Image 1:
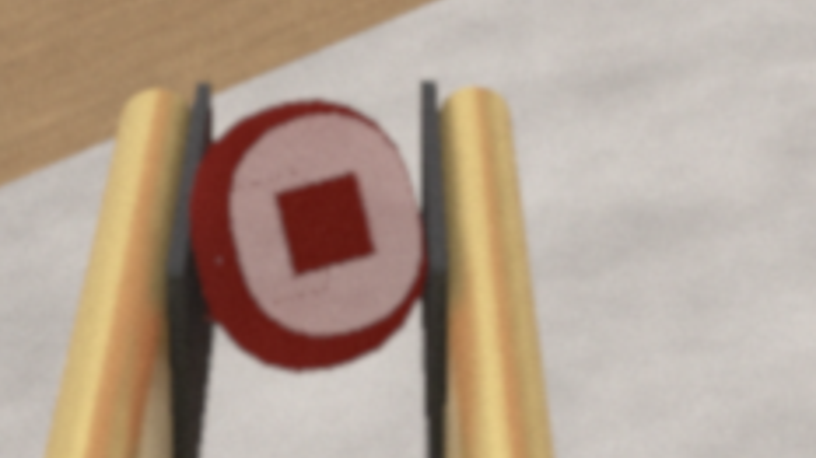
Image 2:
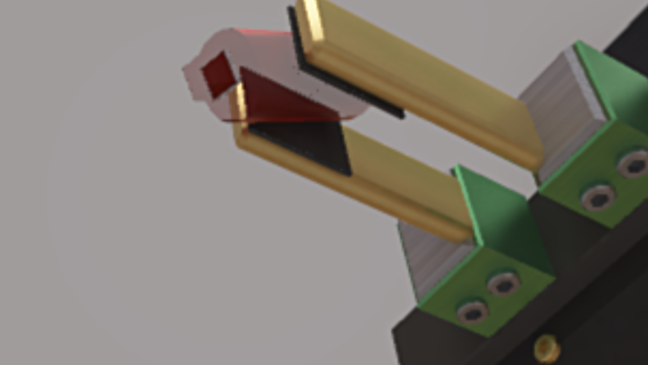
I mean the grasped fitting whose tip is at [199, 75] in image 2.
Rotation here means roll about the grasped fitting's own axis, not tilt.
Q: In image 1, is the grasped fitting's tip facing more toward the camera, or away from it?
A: away
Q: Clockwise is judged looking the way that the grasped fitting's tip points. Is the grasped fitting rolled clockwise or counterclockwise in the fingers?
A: counterclockwise
